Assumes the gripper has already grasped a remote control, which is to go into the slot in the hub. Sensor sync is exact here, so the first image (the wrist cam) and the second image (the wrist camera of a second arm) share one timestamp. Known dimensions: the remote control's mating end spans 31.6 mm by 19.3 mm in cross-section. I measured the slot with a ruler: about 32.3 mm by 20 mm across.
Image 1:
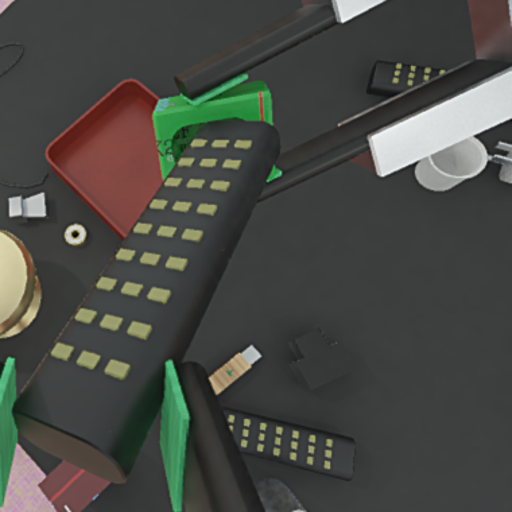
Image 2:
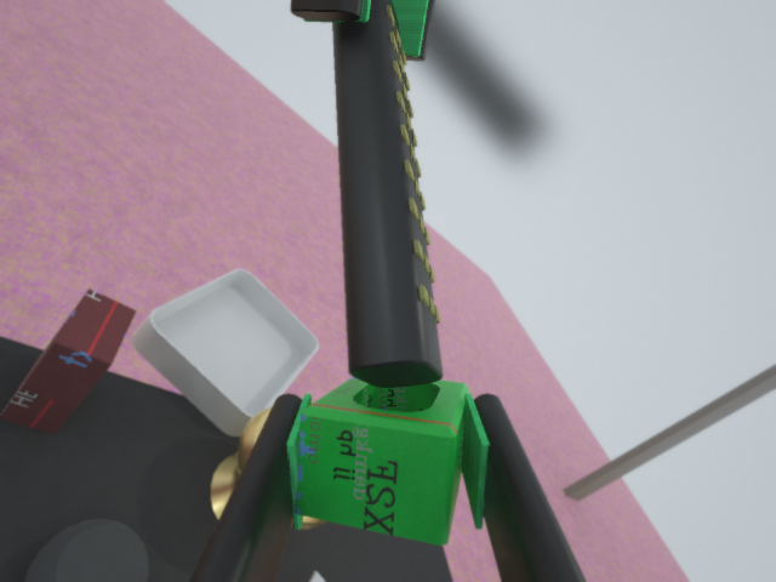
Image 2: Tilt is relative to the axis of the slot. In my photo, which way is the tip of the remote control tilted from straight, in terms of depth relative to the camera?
Toward the camera

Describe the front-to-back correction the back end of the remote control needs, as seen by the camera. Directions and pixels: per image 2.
Leaning toward the camera

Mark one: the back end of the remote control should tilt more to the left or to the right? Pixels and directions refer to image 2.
right

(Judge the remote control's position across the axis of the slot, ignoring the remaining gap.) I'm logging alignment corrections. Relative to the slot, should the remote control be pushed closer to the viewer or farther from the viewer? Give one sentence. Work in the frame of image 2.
It should be pushed farther from the viewer.

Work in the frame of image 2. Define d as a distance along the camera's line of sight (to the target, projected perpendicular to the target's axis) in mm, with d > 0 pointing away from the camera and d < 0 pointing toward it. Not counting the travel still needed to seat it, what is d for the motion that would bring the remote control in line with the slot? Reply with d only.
10
